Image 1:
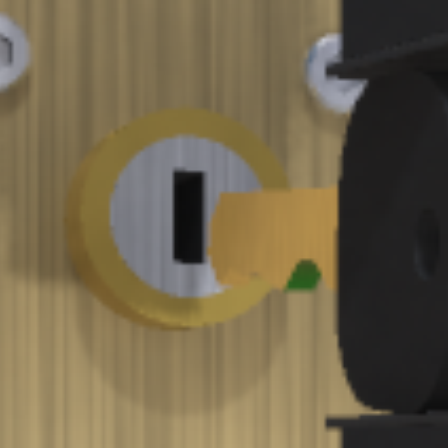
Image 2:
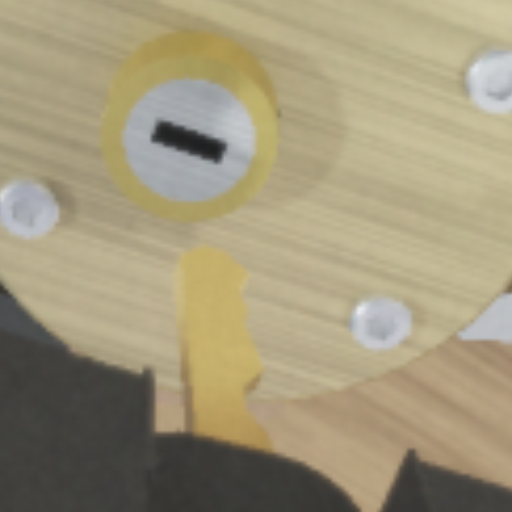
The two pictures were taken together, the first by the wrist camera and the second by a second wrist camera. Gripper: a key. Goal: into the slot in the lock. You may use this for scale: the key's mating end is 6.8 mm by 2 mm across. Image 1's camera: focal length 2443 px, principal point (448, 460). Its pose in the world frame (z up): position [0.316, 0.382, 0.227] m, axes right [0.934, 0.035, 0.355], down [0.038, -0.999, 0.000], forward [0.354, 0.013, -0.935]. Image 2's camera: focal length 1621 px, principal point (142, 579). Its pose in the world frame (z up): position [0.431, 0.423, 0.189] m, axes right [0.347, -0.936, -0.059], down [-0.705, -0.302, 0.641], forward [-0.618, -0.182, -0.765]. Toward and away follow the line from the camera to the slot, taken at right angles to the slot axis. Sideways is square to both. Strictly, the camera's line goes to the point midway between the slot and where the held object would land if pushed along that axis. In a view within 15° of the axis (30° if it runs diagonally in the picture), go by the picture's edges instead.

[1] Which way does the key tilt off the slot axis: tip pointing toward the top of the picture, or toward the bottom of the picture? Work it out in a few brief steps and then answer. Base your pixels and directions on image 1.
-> Tip at (222, 241)
30 mm back along its center line: (357, 243)
If it were straight, that would be at (355, 199)
The difference has a component of 42.2 px toward the bottom of the picture
At about 16.53 px/mm, that's 42.2 / 16.53 = 2.6 mm
Its rear end leans asin(2.6 / 30) = 5° that way, so its tip points toward the top of the picture
Final answer: up
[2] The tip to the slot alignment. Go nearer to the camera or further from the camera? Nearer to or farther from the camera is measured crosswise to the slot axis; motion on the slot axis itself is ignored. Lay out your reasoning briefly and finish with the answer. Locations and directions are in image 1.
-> Image 1: tip at (222, 241), slot at (189, 216)
Image 2: tip at (210, 257), slot at (189, 141)
Let g be the gap along the axis, d the offset away from image 1's camera, and s the offset downward in image 1
s ≈ 2.5 mm
In image 1 it looks 1.5 mm out along the axis: 0.27 g + 0.96 d - 0.02 s = 1.5
In image 2 it looks 10.0 mm out along the axis: 0.42 g - 0.9 d - 0.08 s = 10.0
Solving: g = 17.3 mm, d = -3.3 mm
Final answer: further
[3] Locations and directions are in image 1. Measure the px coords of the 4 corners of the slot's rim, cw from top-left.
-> (174, 170), (205, 171), (205, 263), (174, 262)
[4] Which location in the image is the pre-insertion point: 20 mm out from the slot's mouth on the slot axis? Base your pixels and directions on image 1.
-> (261, 190)
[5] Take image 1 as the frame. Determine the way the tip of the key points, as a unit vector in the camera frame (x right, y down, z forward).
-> [-0.36, -0.09, 0.93]
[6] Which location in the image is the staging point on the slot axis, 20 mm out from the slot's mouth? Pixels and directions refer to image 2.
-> (181, 239)
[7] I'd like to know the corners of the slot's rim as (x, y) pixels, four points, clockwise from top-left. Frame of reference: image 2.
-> (158, 117), (228, 141), (219, 164), (149, 141)
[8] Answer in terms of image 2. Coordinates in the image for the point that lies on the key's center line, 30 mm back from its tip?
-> (233, 455)
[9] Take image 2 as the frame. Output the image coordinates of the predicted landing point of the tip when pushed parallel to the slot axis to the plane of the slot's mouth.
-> (215, 172)
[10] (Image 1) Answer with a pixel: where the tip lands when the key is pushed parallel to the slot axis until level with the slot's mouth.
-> (162, 260)
